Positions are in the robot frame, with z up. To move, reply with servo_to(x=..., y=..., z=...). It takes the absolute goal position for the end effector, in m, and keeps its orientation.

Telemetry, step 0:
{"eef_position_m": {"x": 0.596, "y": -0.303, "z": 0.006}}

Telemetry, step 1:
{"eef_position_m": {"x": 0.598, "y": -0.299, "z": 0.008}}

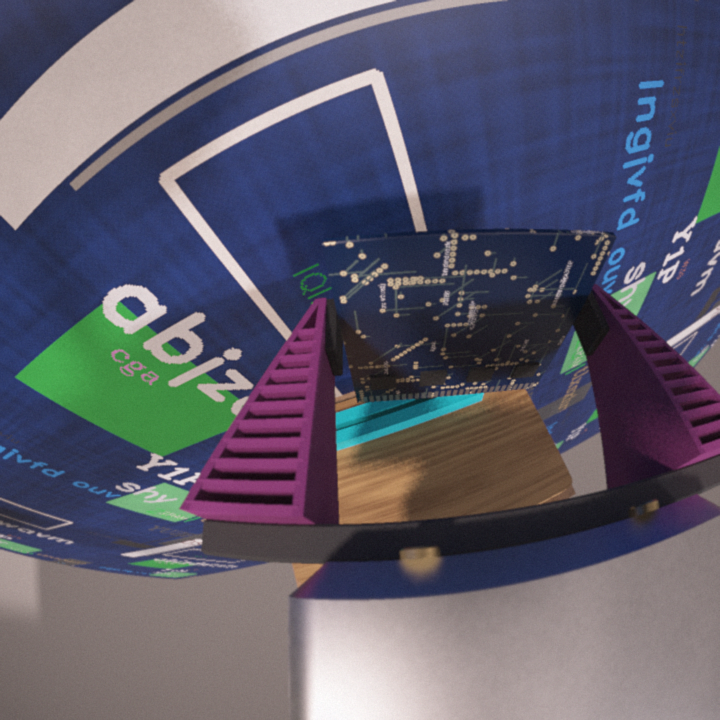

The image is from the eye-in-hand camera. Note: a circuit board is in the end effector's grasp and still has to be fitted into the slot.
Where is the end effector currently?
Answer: {"x": 0.598, "y": -0.299, "z": 0.008}
